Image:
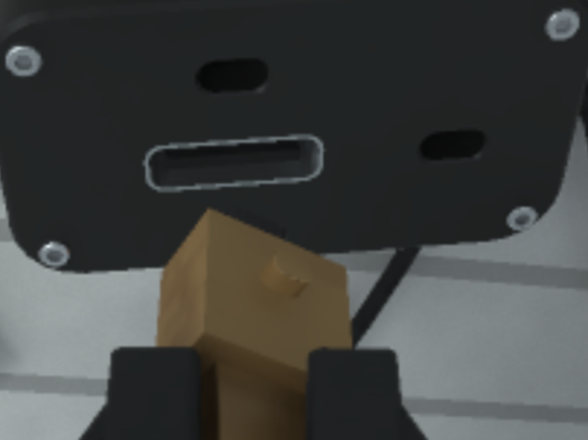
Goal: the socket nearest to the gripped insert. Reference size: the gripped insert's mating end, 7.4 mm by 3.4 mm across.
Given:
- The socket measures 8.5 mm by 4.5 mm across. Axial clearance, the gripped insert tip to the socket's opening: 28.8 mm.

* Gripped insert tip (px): (253, 226)
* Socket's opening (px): (233, 77)
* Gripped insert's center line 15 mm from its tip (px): (253, 335)
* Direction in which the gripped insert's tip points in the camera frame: [0.02, -0.74, 0.68]
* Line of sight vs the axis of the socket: 34 deg
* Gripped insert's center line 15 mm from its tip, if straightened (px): (272, 330)
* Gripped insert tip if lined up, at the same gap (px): (262, 236)
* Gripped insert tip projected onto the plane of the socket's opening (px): (225, 68)
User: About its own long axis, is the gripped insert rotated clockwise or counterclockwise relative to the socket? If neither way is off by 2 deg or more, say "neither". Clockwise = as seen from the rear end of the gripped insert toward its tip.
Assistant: Clockwise
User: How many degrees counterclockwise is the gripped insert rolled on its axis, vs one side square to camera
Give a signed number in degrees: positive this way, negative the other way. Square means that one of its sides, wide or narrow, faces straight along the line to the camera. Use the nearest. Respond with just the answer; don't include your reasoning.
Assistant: -30
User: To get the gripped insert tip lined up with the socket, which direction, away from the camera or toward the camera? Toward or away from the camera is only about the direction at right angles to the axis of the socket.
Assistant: Away
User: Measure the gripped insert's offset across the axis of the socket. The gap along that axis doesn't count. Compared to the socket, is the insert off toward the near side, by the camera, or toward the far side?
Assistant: Toward the near side, 2 mm.
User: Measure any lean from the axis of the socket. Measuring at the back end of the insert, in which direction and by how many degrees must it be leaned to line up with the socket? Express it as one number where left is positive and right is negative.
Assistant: -7°
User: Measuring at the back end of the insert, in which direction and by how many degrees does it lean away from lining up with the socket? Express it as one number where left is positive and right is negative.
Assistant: +7°
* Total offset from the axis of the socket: 2 mm
